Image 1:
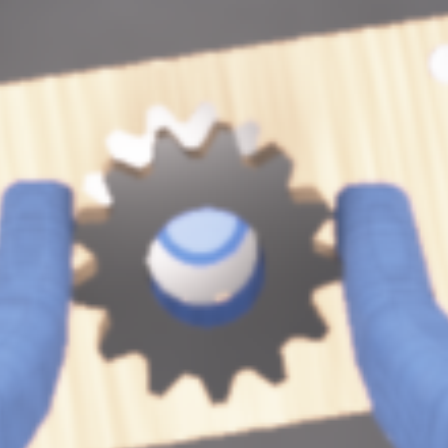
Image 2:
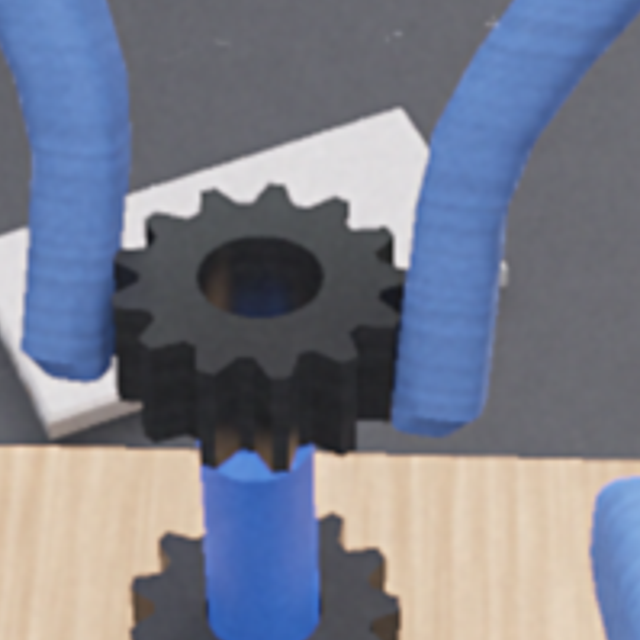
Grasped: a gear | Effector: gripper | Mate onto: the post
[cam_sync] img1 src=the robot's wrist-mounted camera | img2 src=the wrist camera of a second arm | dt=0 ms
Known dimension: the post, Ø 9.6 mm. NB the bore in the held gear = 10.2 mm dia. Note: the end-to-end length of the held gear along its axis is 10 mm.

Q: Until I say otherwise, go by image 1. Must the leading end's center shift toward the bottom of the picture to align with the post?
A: No
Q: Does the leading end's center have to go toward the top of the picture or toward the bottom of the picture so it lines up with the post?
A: Up
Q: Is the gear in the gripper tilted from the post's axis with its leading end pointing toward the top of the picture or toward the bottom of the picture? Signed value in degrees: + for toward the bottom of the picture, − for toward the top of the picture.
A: -7
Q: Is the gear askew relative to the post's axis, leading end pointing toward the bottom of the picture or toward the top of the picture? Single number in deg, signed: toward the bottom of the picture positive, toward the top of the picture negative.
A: -7
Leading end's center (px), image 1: [202, 249]
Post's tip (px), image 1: [200, 215]
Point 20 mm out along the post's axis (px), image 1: [209, 220]
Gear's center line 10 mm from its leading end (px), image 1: [207, 268]
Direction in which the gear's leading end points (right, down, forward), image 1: [-0.02, -0.02, 1.00]
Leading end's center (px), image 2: [261, 371]
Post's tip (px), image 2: [255, 425]
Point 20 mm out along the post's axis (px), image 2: [247, 258]
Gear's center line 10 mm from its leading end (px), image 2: [260, 277]
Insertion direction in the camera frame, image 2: [0.05, 0.70, 0.71]
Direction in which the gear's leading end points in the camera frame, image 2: [0.03, 0.79, 0.62]
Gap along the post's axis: 3.3 mm
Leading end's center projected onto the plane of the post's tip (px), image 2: [262, 397]
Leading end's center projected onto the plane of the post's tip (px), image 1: [200, 247]
